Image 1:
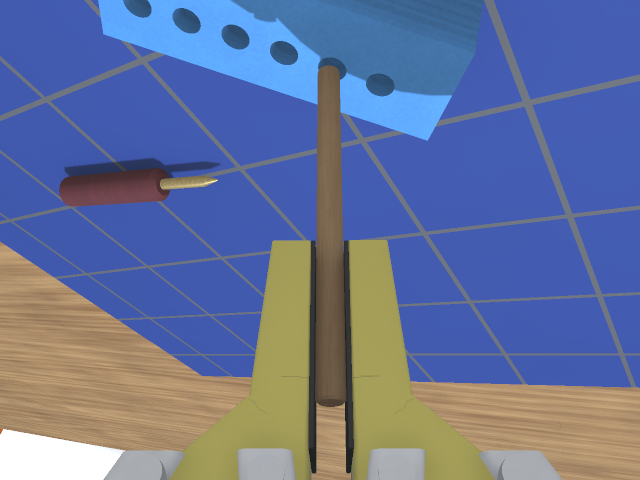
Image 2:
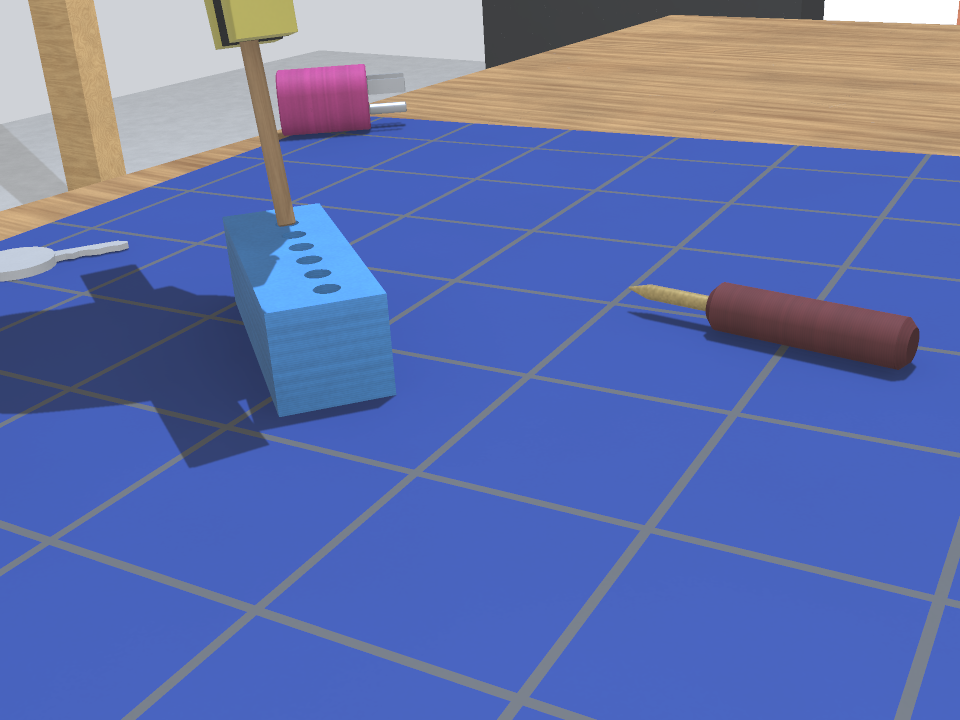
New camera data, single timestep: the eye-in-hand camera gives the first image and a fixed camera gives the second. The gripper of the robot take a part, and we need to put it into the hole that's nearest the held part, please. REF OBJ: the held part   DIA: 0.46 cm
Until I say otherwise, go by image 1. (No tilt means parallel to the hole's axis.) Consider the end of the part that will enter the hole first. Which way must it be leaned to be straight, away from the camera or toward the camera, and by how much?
Toward the camera, 3°

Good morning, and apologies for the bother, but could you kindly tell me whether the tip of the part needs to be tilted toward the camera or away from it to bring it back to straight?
Toward

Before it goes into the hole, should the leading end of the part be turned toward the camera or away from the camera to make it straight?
toward

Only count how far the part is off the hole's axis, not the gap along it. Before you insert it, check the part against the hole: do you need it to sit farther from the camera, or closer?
Farther

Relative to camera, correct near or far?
Far

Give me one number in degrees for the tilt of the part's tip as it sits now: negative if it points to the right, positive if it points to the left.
+13°
